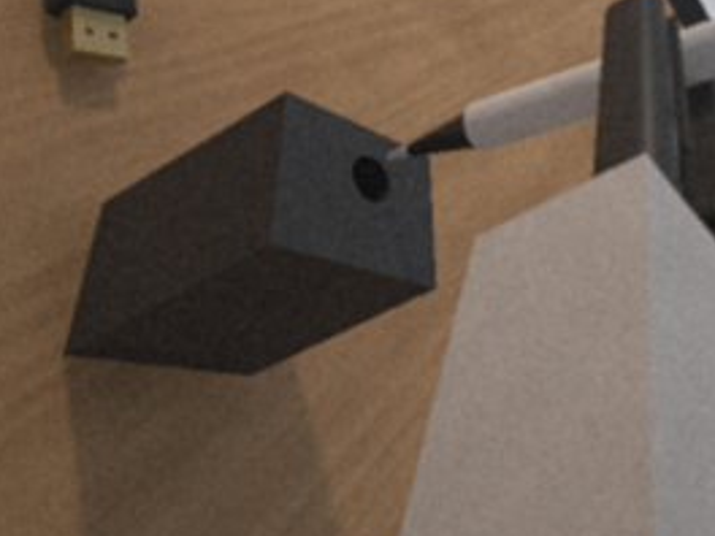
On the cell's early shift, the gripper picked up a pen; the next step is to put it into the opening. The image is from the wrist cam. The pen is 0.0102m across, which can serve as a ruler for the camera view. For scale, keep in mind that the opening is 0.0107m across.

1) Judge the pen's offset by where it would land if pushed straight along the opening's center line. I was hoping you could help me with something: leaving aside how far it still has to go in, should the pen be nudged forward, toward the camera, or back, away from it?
forward
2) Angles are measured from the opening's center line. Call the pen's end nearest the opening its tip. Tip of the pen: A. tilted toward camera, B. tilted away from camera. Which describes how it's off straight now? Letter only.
B
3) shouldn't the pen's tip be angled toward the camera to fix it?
yes
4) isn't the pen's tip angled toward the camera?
no
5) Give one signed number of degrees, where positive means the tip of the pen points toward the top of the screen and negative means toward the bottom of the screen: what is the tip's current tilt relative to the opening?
8.6
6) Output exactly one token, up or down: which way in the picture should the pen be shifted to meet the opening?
down
